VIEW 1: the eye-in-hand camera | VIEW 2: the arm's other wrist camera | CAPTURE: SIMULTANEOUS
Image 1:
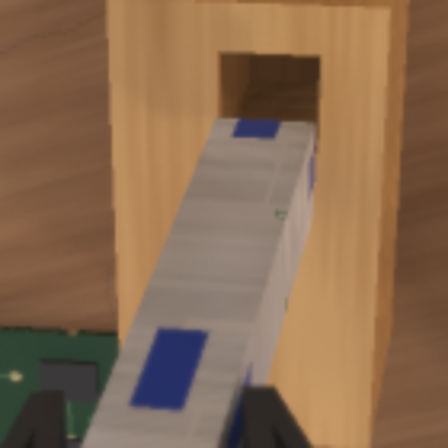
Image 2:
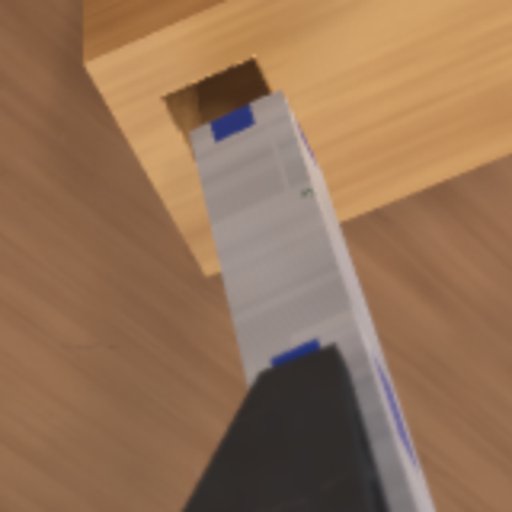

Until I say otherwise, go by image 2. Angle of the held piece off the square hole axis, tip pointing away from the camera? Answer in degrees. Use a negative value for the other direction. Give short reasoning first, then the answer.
If it were straight, the held piece would be seen about 31° from end-on
It's seen about 31° from end-on
Its back end leans 31 - 31 = 0°
So: 0

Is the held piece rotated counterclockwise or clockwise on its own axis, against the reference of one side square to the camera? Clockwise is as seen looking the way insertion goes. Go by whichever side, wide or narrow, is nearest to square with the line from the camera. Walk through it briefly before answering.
Across its tip, its midline runs from (210, 170) to (300, 127)
Square to the camera, that would run from (207, 163) to (303, 135)
So it's rolled about 10° counterclockwise
So: counterclockwise

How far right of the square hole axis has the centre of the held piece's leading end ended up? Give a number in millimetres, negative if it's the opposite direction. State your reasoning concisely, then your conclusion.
Tip at (255, 149), square hole at (228, 119)
Gap along the axis ≈ 11.2 mm
Pushed straight in, it lands at (248, 99)
Its miss has a component of 21.9 px right
Scale that way ≈ 8.43 px/mm
Offset = 21.9 / 8.43 = 2.6 mm
So: 2.6

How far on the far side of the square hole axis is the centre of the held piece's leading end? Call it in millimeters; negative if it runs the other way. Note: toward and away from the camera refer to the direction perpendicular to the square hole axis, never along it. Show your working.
Image 2: tip at (255, 149), square hole at (228, 119)
Image 1: tip at (265, 164), square hole at (268, 102)
Let g be the gap along the axis, d the offset away from image 2's camera, and s the offset to the right in image 2
s ≈ 2.6 mm
In image 2 it looks 3.6 mm out along the axis: 0.5 g + 0.86 d - 0.01 s = 3.6
In image 1 it looks 2.4 mm across the axis (right is positive): -1.0 d + 0.04 s = 2.4
Solving: g = 11.2 mm, d = -2.3 mm
So: -2.3

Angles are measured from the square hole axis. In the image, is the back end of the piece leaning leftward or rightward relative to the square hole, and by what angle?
Rightward, 4°
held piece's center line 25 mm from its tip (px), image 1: (228, 273)
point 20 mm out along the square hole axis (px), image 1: (242, 167)
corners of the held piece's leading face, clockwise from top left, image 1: (216, 116), (315, 121), (314, 211), (218, 205)
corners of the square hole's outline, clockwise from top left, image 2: (162, 98), (254, 58), (294, 139), (204, 176)
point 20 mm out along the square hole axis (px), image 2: (239, 211)
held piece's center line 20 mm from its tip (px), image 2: (282, 243)
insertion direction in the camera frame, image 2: [-0.10, -0.66, 0.74]
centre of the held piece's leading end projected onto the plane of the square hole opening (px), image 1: (279, 128)
